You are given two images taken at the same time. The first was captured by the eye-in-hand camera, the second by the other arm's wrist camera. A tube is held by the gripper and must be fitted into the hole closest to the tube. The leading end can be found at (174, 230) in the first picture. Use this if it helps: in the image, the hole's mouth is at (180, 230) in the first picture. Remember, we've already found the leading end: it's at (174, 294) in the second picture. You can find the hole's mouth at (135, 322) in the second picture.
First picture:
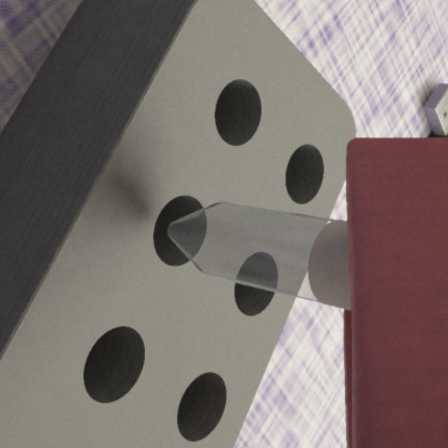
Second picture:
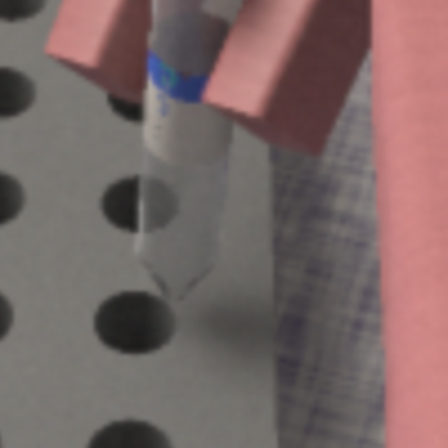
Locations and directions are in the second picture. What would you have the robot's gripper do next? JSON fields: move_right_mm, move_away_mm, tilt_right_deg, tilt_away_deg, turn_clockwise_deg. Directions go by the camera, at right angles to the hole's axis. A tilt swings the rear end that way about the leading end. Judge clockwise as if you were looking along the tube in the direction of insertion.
{"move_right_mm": -5.8, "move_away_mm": -1.7, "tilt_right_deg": -2, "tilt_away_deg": 1, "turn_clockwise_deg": 0}
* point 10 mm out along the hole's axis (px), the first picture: (221, 240)
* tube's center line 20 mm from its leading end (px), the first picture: (261, 247)
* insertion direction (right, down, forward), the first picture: [-0.78, -0.07, 0.62]
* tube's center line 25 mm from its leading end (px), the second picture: (184, 182)
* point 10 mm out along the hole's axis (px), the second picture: (135, 279)
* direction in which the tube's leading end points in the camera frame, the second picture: [-0.11, 0.74, 0.66]
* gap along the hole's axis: 4.6 mm
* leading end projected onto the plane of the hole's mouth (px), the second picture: (173, 314)
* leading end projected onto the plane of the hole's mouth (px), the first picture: (155, 225)

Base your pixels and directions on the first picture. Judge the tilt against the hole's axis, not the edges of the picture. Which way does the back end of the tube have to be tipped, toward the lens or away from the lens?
Away from the lens

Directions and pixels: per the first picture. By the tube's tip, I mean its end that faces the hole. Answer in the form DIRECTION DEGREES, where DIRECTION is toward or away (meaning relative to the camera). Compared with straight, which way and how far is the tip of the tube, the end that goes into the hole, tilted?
away 2
